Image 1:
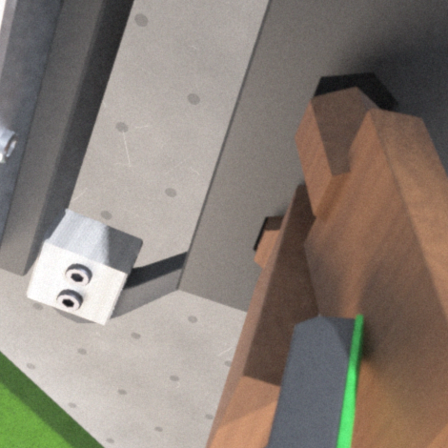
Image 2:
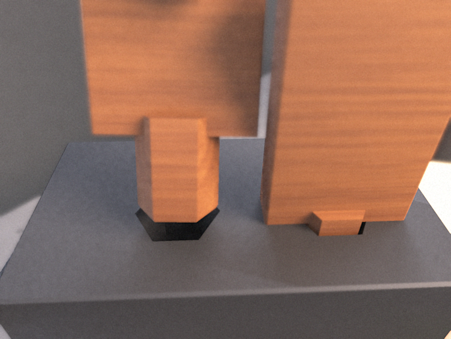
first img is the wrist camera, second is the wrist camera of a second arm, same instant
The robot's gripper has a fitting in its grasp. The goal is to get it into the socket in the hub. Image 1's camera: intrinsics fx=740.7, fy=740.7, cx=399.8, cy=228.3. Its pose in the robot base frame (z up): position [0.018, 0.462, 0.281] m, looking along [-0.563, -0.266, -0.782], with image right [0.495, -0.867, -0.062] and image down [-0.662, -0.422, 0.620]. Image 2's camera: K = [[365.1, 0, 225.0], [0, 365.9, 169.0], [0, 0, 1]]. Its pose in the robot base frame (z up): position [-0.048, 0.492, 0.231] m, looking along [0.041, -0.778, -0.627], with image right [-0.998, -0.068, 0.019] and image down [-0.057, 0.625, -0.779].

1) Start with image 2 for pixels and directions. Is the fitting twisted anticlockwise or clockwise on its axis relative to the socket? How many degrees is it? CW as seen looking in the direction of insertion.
1 degree clockwise
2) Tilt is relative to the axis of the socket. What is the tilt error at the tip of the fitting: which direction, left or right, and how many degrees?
Left, 5°
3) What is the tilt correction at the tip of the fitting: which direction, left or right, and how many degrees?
Right, 5°
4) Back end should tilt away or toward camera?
toward
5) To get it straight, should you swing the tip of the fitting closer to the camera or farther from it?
farther
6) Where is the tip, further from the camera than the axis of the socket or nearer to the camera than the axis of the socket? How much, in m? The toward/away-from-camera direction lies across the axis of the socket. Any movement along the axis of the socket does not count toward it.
0.0019 m nearer
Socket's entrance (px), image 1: (354, 115)
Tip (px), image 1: (339, 122)
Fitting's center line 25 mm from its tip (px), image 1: (379, 247)
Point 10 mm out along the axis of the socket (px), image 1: (346, 150)
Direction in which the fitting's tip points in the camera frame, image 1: [-0.25, -0.72, 0.64]
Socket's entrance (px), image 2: (177, 212)
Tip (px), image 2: (178, 207)
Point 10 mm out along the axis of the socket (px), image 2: (173, 169)
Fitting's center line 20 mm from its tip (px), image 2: (177, 91)
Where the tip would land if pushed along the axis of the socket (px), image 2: (179, 219)
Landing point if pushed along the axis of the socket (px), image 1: (341, 112)
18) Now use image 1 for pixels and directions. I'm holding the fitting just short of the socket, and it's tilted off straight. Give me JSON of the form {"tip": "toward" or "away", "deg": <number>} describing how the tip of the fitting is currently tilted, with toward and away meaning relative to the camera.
{"tip": "toward", "deg": 6}
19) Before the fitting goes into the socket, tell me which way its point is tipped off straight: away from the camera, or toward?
Toward
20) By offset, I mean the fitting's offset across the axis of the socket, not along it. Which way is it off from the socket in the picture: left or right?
Left
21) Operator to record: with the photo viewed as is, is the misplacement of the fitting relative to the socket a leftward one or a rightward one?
Leftward
